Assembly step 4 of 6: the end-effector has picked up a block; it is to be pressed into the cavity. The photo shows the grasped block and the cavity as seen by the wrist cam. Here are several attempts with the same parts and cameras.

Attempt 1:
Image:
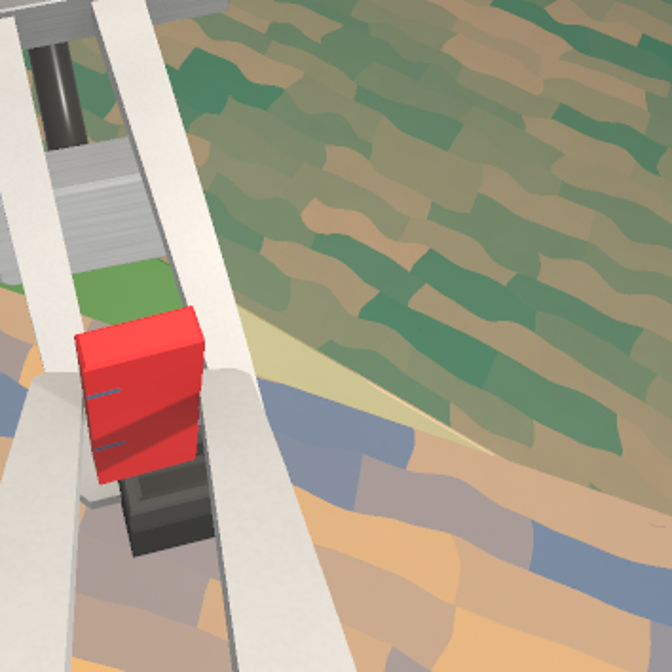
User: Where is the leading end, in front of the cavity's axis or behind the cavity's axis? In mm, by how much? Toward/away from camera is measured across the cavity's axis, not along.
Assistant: in front, 1.4 mm
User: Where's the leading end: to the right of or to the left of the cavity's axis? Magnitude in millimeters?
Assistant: left, 6.2 mm
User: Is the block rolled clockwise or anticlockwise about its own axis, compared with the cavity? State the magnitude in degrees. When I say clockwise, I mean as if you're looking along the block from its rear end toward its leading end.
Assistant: anticlockwise, 2°
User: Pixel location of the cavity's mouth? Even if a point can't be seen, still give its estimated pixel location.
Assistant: (186, 463)

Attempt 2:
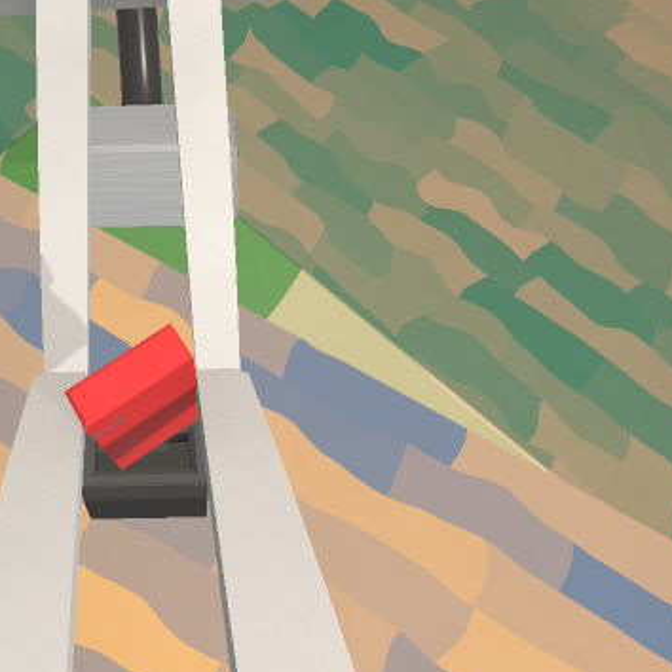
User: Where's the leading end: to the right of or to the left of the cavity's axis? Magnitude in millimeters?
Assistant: right, 2.4 mm
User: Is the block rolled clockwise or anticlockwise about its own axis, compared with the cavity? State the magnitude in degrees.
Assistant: anticlockwise, 30°
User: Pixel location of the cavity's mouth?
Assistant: (141, 449)

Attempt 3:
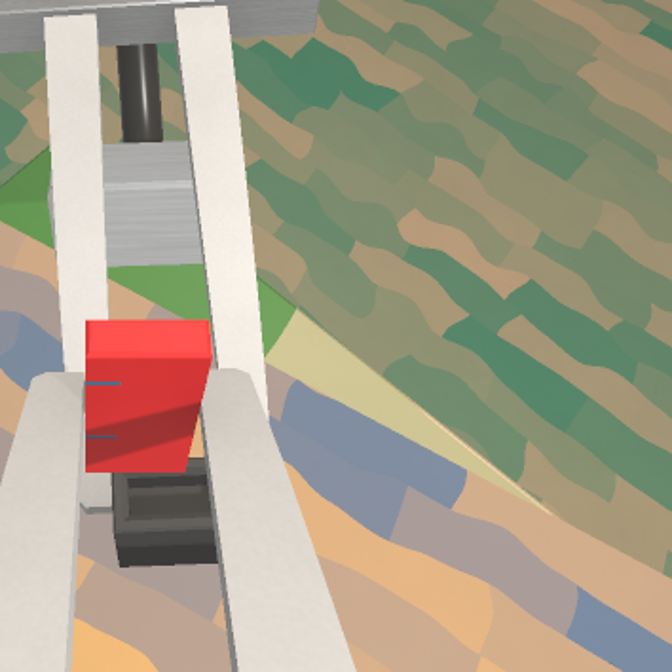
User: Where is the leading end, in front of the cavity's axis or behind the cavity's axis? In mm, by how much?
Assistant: behind, 1.5 mm
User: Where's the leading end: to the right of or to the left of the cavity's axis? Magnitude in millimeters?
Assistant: left, 6.1 mm
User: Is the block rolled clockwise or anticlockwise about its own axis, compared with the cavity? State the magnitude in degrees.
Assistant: clockwise, 1°
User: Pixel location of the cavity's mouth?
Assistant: (177, 492)

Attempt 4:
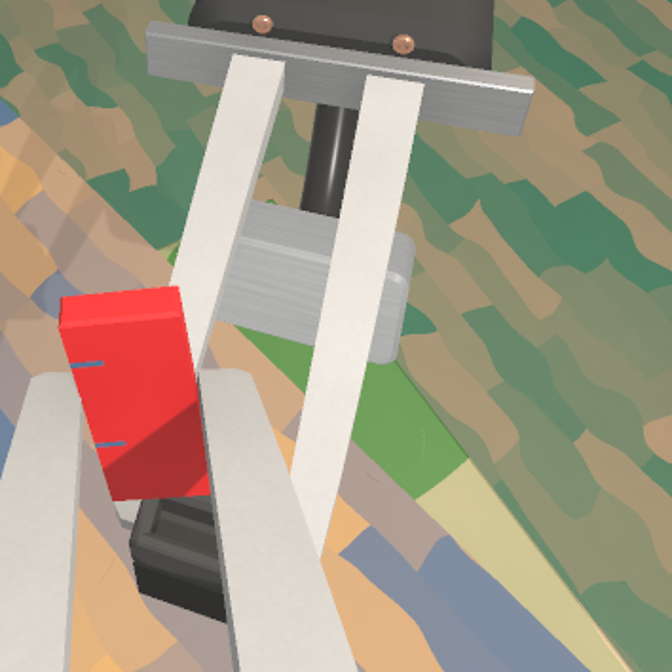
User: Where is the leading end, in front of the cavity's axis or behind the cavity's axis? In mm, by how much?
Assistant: behind, 1.9 mm
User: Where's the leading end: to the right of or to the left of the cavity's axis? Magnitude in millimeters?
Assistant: left, 5.2 mm
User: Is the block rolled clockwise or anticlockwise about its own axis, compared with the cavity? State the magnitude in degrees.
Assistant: anticlockwise, 19°
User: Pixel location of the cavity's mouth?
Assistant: (203, 527)

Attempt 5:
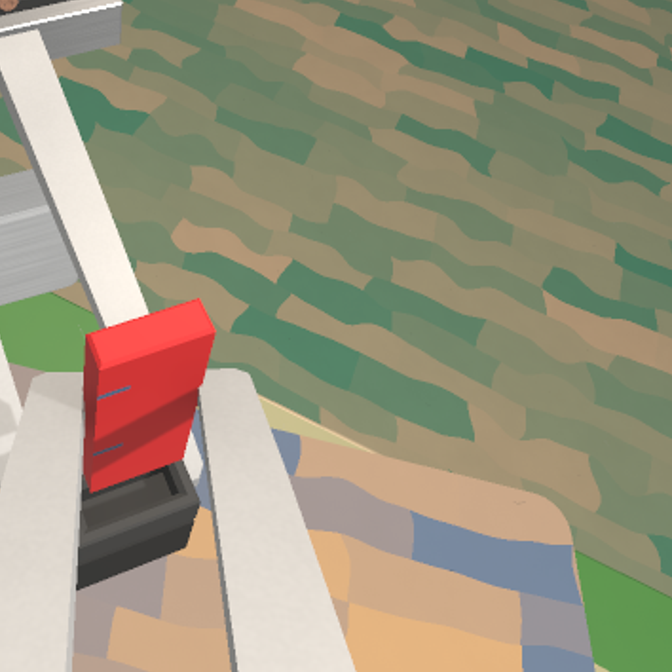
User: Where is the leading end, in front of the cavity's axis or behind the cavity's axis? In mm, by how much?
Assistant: in front, 0.1 mm
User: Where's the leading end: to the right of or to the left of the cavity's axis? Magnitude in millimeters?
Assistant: left, 0.1 mm
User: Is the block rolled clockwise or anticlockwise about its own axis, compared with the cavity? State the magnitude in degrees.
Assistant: 0°
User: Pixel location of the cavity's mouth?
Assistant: (127, 490)

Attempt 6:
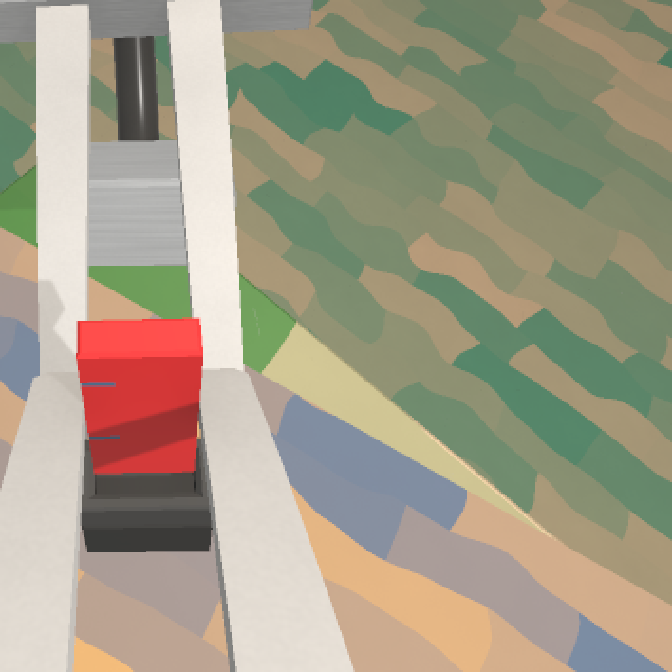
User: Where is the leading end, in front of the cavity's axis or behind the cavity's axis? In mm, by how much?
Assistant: 0.0 mm
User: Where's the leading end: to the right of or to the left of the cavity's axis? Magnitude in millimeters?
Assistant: 0.0 mm
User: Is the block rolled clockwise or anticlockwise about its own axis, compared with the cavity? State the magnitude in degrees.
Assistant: 0°
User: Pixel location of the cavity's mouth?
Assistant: (144, 472)

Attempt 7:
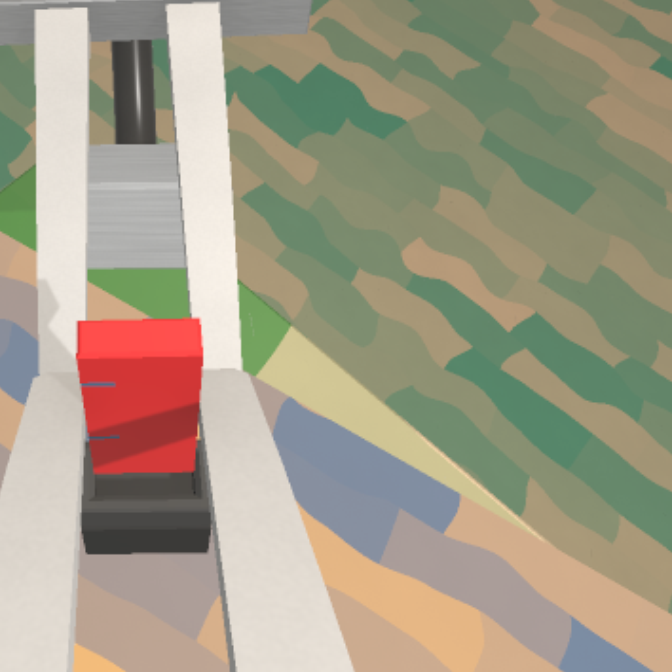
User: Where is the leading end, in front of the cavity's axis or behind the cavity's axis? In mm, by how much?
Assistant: 0.0 mm
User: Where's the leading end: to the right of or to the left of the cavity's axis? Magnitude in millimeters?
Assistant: 0.0 mm
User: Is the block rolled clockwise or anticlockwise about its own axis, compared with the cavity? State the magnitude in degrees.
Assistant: 0°
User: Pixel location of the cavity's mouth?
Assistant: (144, 474)
